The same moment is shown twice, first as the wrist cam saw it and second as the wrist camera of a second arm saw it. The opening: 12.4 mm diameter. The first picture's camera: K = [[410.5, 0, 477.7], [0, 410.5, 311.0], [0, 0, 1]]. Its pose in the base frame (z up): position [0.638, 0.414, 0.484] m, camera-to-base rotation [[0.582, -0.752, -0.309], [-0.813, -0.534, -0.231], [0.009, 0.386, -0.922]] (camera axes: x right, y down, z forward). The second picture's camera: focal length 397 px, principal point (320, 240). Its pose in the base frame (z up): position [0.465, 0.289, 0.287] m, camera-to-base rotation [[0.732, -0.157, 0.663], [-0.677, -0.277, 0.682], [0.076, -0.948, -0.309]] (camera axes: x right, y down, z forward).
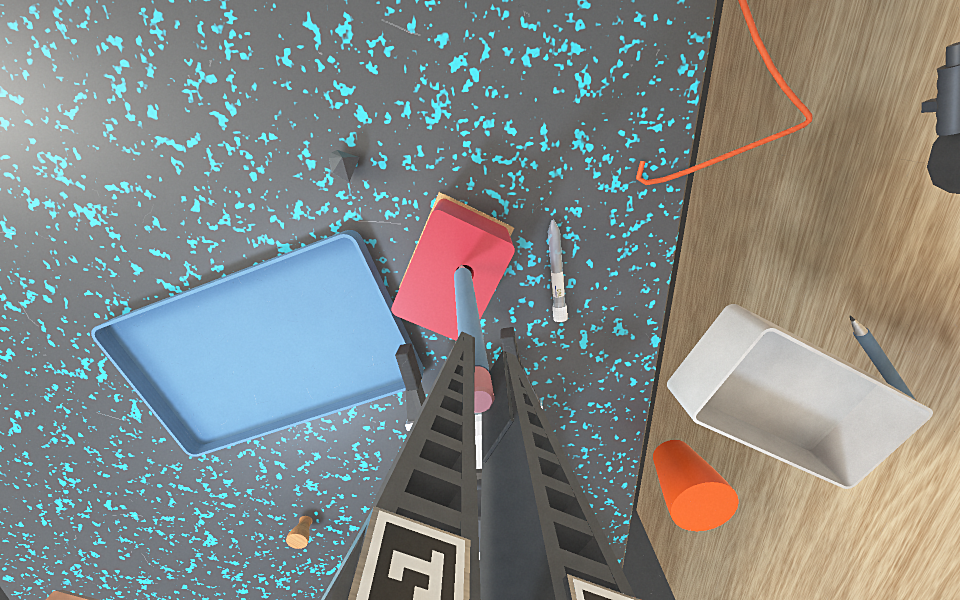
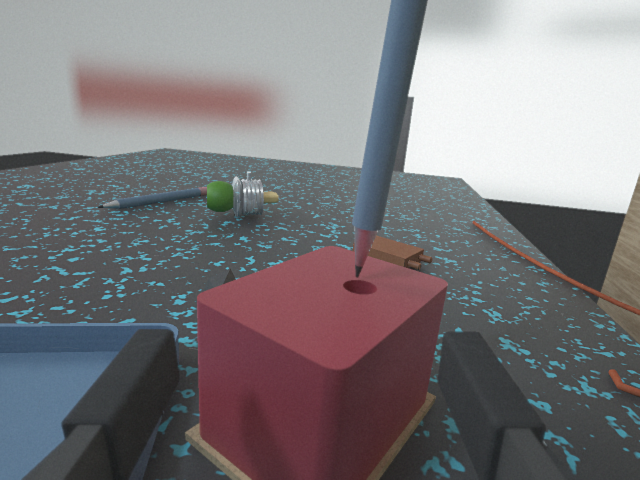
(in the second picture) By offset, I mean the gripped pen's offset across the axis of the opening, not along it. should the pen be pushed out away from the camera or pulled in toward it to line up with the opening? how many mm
pulled in toward the camera, 6.2 mm

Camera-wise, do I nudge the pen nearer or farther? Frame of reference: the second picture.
nearer

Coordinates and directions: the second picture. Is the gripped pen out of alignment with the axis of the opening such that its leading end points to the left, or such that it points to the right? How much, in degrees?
Left, 4 degrees

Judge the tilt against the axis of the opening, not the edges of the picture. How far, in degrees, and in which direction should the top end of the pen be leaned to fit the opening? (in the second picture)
4° to the left

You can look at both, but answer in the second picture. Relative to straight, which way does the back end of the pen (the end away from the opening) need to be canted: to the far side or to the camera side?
Far side

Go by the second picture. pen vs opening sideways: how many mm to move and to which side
1.6 mm, right

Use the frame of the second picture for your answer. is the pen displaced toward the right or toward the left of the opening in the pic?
toward the left
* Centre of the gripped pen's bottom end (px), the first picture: (461, 265)
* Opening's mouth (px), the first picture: (464, 273)
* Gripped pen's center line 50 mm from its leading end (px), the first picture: (465, 294)
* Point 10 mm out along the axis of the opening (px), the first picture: (464, 278)
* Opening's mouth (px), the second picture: (360, 286)
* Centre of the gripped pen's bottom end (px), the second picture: (356, 277)
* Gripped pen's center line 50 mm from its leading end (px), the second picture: (382, 141)
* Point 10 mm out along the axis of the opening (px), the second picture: (363, 261)
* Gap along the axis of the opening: 1.0 mm
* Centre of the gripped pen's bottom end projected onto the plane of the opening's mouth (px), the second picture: (356, 279)
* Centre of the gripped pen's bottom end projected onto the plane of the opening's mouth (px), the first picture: (461, 264)
